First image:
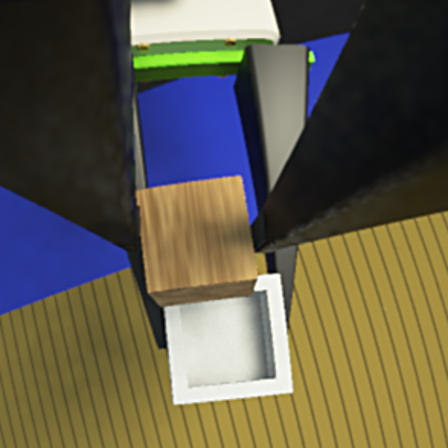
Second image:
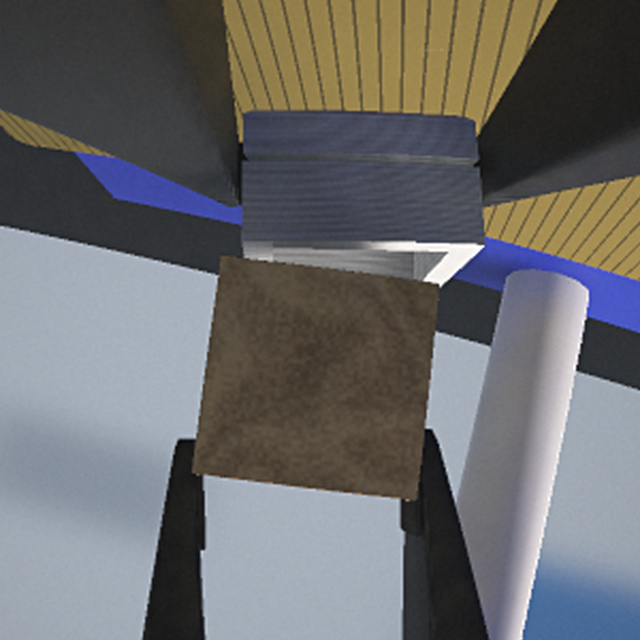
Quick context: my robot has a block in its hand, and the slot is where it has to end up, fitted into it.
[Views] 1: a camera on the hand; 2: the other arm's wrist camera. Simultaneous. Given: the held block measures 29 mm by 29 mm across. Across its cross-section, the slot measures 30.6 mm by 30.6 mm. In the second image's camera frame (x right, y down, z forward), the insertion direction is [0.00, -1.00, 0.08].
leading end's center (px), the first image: (200,257)
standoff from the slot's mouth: 0.0098 m
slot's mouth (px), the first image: (228,337)
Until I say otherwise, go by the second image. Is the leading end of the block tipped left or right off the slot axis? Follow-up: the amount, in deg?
7 degrees right
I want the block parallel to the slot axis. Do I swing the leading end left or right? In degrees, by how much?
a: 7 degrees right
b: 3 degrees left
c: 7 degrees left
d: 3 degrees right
c
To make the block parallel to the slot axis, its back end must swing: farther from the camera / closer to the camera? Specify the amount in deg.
1 degree farther
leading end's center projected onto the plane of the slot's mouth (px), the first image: (198,264)
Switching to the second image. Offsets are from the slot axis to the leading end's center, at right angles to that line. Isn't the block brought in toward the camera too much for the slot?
Yes
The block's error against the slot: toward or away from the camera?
Toward
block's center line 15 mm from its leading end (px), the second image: (313,390)
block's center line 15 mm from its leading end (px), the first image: (198,245)
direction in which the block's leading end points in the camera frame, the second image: [0.12, -0.99, 0.08]
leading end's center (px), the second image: (324,292)
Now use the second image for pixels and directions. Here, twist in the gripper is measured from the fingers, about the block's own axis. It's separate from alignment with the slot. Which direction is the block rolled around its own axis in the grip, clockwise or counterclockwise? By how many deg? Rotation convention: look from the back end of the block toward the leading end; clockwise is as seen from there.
7 degrees counterclockwise
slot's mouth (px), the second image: (352,270)
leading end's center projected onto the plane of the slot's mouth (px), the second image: (324,230)
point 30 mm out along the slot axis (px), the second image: (354,428)
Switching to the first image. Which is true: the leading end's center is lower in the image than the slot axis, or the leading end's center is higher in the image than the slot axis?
higher
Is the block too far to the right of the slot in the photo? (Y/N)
N
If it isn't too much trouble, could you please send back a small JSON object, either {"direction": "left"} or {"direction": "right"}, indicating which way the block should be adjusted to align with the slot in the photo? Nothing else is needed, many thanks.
{"direction": "right"}
